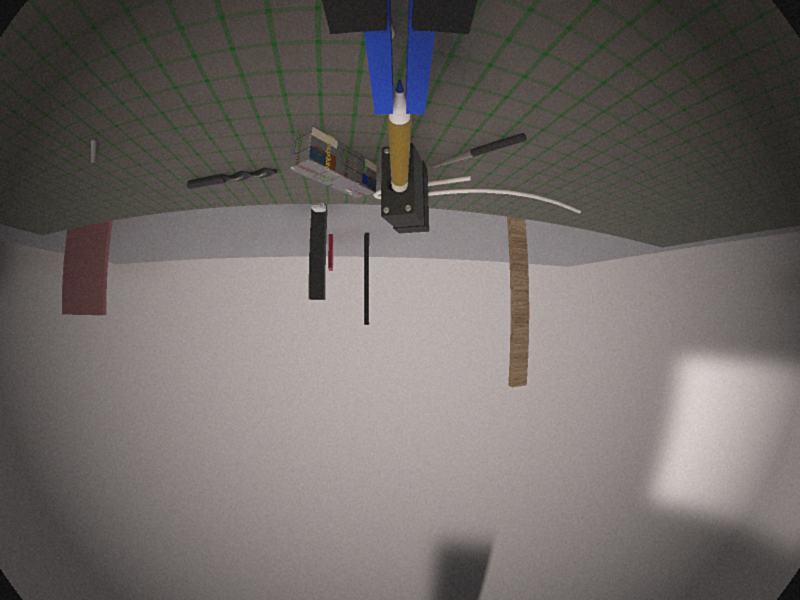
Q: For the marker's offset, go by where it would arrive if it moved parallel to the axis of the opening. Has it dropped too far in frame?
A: Yes
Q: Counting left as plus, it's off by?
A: -5.3 mm
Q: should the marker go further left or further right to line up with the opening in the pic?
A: further left
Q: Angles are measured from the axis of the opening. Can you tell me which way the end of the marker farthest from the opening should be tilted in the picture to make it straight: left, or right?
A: Left
